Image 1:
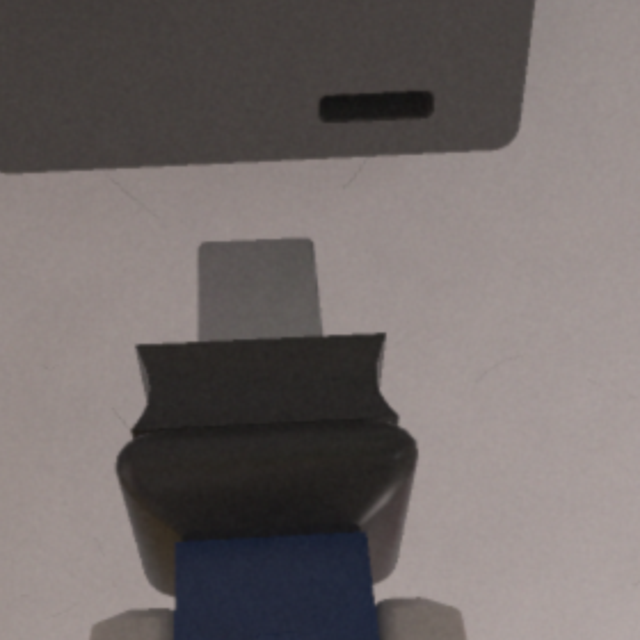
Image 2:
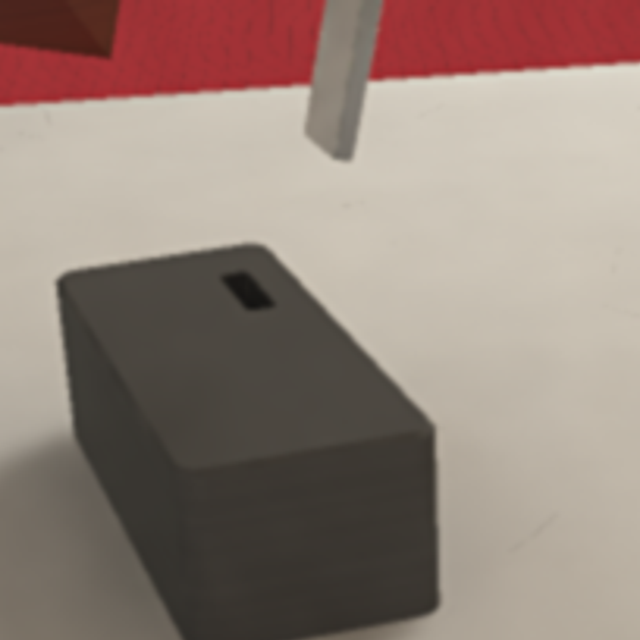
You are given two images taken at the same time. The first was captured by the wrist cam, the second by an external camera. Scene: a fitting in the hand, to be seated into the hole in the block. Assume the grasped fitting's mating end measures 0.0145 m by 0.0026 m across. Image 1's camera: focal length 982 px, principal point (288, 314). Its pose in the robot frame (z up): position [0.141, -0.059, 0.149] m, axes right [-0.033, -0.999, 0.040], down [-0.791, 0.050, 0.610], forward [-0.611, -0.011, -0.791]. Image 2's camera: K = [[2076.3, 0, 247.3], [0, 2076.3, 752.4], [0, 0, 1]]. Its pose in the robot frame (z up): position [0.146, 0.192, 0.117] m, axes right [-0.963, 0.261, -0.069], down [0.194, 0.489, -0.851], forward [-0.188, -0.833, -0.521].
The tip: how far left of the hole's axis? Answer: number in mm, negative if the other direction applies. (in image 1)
18.1

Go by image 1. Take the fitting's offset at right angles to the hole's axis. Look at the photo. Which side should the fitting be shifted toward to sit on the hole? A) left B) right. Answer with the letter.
B

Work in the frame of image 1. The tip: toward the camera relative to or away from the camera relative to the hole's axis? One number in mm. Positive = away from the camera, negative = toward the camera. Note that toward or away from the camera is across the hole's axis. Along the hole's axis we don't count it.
5.5

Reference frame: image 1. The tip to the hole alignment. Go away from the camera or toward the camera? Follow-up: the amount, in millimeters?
Toward, 5.5 mm

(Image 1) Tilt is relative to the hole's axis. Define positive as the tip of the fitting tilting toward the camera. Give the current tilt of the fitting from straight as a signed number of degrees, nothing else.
14

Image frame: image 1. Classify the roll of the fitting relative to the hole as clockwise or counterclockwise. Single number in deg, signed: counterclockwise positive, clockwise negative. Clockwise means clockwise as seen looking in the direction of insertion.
-1
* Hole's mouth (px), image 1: (376, 106)
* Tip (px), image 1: (256, 246)
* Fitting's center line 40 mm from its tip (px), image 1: (271, 541)
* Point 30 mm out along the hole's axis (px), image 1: (405, 221)
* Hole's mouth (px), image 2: (247, 290)
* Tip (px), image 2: (327, 148)
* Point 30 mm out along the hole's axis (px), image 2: (230, 65)
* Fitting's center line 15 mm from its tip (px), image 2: (349, 22)
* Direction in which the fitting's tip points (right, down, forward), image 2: [-0.16, 0.88, 0.45]
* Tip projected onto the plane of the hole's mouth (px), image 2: (336, 322)
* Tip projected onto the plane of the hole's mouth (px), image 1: (253, 159)

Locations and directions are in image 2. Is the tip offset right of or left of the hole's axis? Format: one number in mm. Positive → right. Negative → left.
11.6
